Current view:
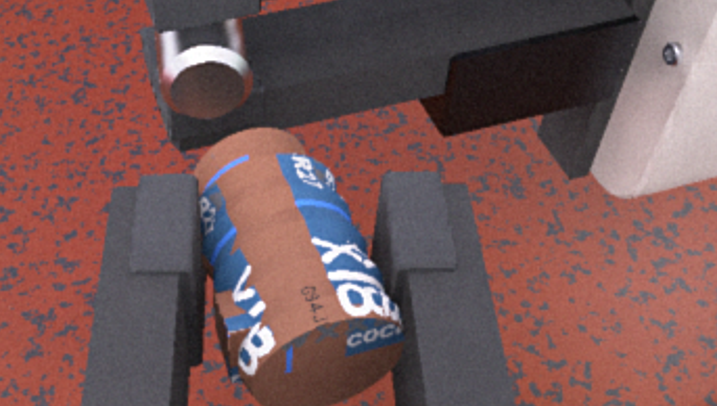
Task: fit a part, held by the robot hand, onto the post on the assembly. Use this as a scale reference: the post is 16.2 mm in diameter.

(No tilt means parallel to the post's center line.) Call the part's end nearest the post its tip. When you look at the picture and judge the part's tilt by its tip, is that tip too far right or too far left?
The tip is too far left.
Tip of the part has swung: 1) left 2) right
1
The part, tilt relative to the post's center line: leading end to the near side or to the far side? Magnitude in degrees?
near side, 1 degree
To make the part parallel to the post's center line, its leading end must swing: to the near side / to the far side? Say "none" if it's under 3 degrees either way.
none
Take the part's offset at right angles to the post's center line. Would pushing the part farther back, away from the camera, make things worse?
Yes
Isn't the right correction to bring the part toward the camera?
Yes
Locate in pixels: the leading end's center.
(249, 171)
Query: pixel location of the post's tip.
(207, 90)
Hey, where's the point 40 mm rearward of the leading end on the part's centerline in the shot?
(328, 364)
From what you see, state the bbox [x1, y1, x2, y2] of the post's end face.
[170, 60, 244, 118]
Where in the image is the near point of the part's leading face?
(243, 129)
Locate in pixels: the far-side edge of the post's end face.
(212, 117)
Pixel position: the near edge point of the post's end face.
(202, 61)
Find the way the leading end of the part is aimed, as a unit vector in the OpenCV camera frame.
[-0.30, -0.73, 0.61]
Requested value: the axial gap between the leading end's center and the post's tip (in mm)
12.1 mm
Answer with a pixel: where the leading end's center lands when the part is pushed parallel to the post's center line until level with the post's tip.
(240, 123)
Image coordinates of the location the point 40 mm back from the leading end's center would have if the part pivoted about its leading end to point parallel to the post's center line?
(286, 372)
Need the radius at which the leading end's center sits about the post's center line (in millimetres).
10.1 mm
